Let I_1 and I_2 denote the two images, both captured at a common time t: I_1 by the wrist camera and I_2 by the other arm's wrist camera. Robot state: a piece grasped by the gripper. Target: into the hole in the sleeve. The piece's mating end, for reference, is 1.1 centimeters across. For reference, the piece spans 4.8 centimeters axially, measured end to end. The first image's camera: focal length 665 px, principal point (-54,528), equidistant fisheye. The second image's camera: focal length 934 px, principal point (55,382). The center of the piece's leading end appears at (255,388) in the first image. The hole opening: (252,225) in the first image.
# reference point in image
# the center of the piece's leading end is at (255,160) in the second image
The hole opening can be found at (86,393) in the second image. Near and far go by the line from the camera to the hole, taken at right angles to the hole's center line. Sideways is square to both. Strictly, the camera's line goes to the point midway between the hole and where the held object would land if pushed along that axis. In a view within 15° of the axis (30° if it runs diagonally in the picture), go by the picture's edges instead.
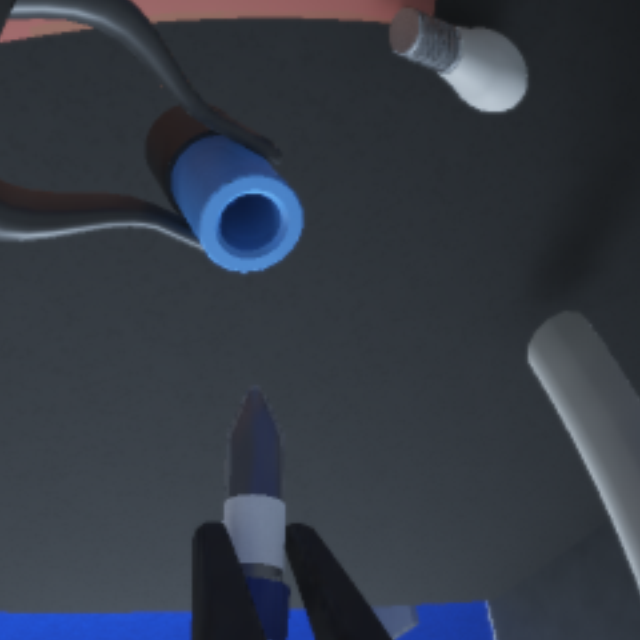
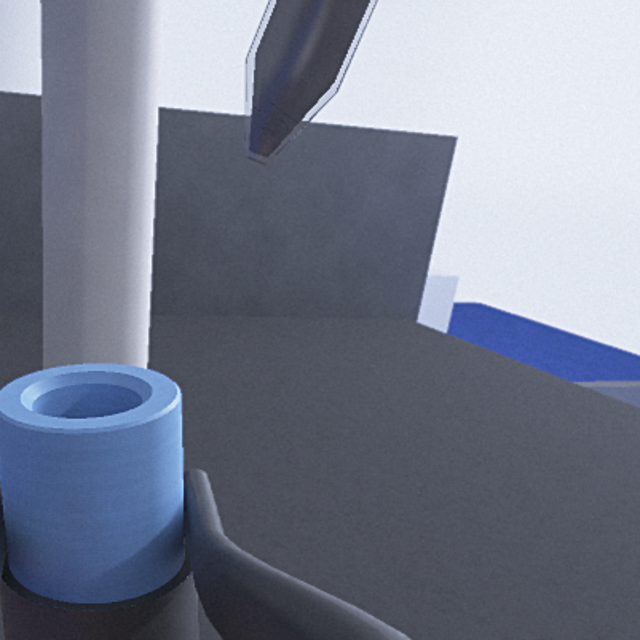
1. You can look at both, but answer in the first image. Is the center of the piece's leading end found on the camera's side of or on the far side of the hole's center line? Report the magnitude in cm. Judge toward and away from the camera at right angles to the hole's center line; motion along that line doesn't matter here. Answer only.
Far side, 1.50 cm
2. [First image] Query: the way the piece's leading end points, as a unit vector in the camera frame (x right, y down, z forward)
[0.17, -0.95, 0.27]
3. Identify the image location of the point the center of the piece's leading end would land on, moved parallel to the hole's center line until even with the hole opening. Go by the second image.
(254,369)
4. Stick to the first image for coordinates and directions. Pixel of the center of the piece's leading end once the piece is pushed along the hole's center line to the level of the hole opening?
(218,311)
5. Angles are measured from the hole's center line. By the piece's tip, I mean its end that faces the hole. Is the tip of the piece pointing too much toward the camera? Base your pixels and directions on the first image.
Yes
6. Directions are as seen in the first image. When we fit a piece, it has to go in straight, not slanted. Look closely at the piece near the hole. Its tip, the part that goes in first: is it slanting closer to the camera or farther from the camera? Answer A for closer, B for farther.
A
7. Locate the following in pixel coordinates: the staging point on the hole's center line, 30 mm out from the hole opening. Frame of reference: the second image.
(70,138)
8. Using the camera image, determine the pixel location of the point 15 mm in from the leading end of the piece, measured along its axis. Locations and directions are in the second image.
(310,29)
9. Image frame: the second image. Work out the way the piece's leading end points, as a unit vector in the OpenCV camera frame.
[-0.32, 0.87, 0.36]
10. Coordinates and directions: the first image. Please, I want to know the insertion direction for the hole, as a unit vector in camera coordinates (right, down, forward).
[0.02, -0.80, 0.60]
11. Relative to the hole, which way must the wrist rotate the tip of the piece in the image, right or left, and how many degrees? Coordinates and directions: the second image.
Right, 23 degrees
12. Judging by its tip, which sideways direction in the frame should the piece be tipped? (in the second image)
Right
